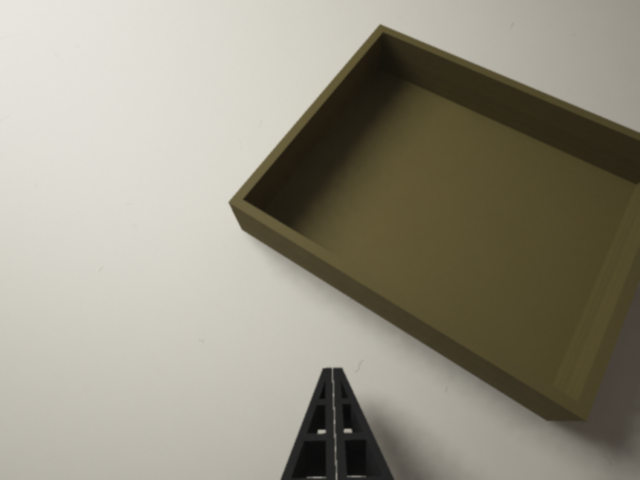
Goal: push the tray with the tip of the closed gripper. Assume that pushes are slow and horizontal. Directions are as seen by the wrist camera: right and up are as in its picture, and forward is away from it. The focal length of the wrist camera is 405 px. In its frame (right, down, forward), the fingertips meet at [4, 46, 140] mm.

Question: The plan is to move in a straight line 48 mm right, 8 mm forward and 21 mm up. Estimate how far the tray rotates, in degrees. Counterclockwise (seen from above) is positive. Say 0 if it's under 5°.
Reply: 11

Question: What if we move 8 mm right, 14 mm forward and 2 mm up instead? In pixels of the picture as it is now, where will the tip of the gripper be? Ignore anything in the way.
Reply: [352, 356]

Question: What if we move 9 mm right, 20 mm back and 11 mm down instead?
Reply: [365, 435]

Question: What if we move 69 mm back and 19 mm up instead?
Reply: [344, 396]

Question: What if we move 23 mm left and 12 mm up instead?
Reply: [265, 340]
